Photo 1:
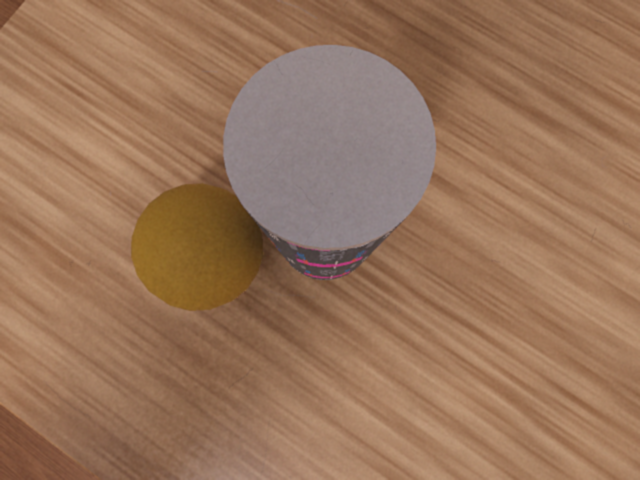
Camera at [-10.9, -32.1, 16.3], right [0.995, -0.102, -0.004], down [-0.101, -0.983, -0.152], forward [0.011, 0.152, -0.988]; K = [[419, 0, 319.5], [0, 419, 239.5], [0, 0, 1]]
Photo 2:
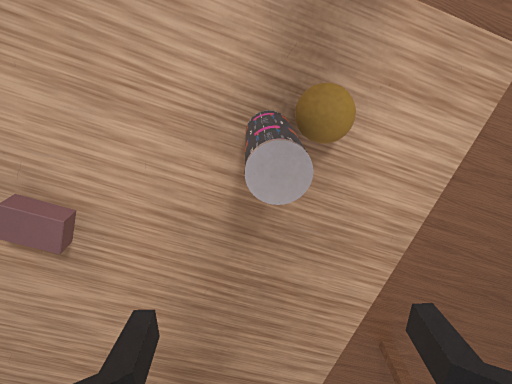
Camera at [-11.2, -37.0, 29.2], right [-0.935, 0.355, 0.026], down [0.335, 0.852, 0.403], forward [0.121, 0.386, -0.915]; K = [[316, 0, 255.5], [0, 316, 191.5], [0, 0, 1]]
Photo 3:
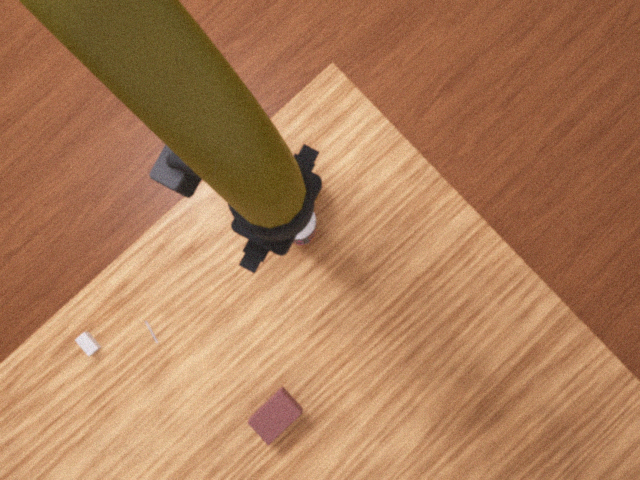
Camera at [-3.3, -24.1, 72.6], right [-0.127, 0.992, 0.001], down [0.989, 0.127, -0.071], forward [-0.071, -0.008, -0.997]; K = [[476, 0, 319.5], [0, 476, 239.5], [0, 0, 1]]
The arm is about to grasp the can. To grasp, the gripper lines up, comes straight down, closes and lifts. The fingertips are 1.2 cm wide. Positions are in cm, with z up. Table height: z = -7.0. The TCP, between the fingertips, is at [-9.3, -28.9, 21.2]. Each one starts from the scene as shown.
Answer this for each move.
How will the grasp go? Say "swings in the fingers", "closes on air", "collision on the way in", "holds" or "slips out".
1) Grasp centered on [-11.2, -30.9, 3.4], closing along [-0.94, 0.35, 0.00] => slips out
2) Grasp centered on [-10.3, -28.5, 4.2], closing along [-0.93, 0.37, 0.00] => holds
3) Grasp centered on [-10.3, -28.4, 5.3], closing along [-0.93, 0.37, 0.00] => holds
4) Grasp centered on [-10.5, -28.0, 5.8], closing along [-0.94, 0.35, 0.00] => holds
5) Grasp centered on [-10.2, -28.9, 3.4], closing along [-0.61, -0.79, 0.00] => holds
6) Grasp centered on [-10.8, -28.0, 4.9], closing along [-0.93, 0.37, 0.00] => holds
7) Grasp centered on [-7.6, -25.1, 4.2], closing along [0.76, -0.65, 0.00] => closes on air
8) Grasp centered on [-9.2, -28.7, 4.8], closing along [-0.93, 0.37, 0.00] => holds
